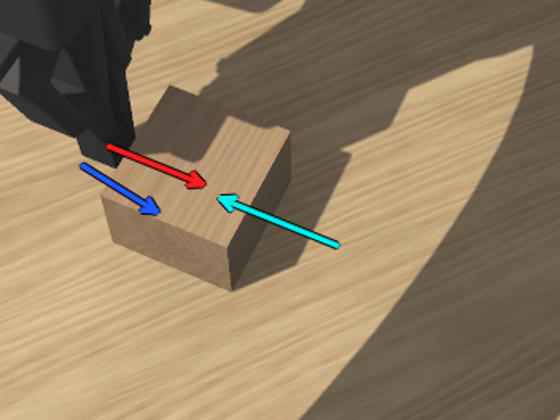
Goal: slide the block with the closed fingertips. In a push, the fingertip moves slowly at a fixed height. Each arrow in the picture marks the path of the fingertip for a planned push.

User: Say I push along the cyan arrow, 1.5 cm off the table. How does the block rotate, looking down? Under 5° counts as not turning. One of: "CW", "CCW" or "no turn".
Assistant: no turn
